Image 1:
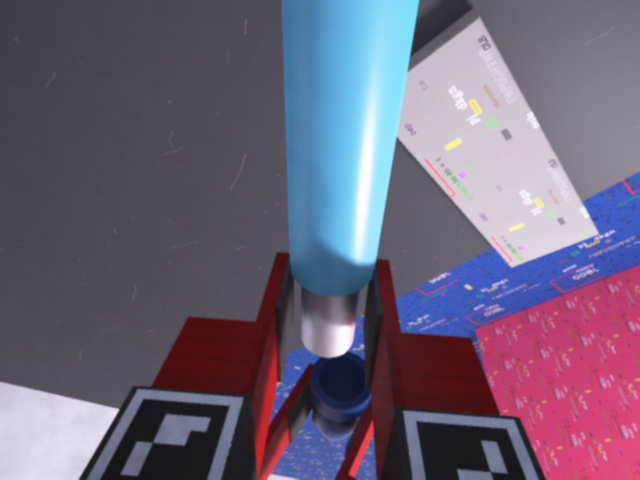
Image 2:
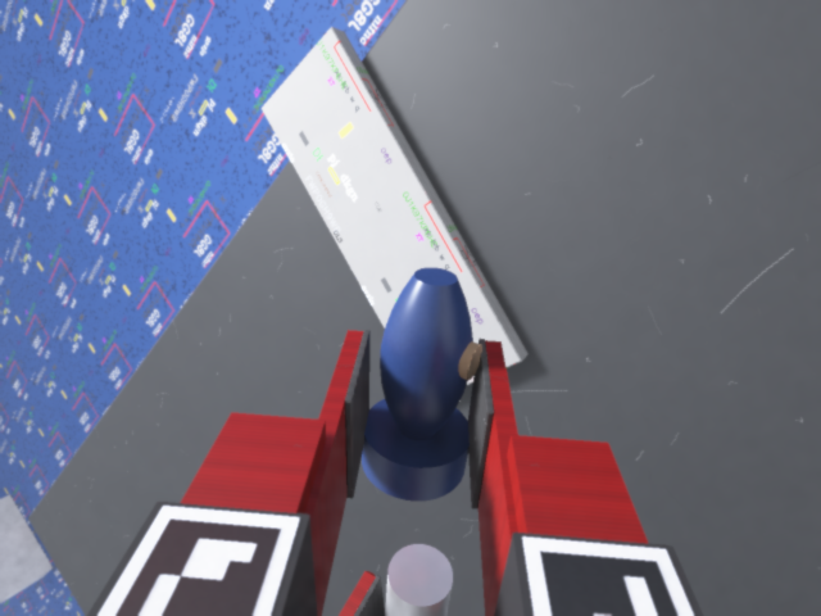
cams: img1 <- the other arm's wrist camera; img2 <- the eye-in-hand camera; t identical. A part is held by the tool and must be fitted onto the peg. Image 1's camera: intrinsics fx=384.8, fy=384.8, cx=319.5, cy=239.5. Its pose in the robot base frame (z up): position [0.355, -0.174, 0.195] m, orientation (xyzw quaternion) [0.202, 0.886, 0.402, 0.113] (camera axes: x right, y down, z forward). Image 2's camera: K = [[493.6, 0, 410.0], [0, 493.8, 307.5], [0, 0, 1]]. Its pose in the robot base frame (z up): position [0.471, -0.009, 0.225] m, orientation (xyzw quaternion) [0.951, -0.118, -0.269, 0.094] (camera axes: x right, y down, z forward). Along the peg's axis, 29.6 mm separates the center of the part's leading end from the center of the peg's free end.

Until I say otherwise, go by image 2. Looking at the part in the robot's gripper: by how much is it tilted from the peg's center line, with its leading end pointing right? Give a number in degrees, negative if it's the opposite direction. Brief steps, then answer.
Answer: Leading end at (413, 459)
30 mm back along its center line: (427, 341)
If it were straight, that would be at (424, 342)
The difference has a component of 3.3 px right
At about 5.37 px/mm, that's 3.3 / 5.37 = 0.6 mm
Its back end leans asin(0.6 / 30) = 1° that way, so its leading end points left
Answer: -1
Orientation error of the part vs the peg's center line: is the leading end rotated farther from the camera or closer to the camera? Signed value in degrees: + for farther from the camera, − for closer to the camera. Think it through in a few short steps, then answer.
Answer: Leading end at (413, 459)
30 mm back along its center line: (427, 341)
If it were straight, that would be at (424, 342)
The difference has a component of 1.2 px farther from the camera
At about 2.88 px/mm, that's 1.2 / 2.88 = 0.4 mm
Its back end leans asin(0.4 / 30) = 1° that way, so its leading end points closer to the camera
Answer: -1
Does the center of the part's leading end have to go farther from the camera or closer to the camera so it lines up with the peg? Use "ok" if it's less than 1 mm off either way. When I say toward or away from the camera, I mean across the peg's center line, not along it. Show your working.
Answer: Image 2: leading end at (413, 459), peg at (420, 573)
Image 1: leading end at (342, 378), peg at (327, 334)
Let g be the gap along the axis, d the offset away from image 2's camera, and s the offset to the right in image 2
s ≈ -4.2 mm
In image 2 it looks 21.1 mm out along the axis: 0.55 g + 0.83 d + 0.02 s = 21.1
In image 1 it looks 14.3 mm out along the axis: 0.59 g - 0.75 d - 0.31 s = 14.3
Solving: g = 29.6 mm, d = 5.9 mm
Answer: Closer
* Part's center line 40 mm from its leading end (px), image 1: (334, 426)
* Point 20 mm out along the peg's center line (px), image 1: (324, 371)
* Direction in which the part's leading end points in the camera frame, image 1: [0.04, -0.75, -0.66]
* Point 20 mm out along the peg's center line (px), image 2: (427, 515)
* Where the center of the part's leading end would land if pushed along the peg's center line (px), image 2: (405, 548)
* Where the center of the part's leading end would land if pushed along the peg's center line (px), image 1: (348, 325)
